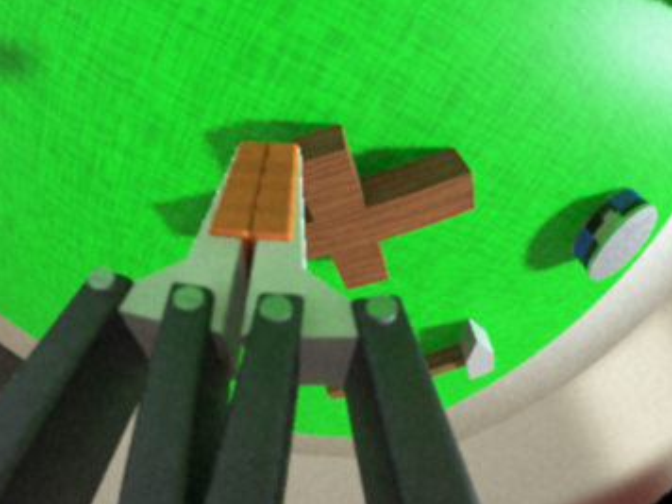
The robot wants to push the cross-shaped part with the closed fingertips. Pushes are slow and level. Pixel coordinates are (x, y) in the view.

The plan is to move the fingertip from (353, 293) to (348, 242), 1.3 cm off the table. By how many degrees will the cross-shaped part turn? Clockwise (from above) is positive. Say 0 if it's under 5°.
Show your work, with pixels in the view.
In the view, it goes mostly up.
The center of mass is at (344, 216).
The push's line passes through the center of mass.
Pushing up, through the center of mass, slides it with almost no turn.
Answer: 0
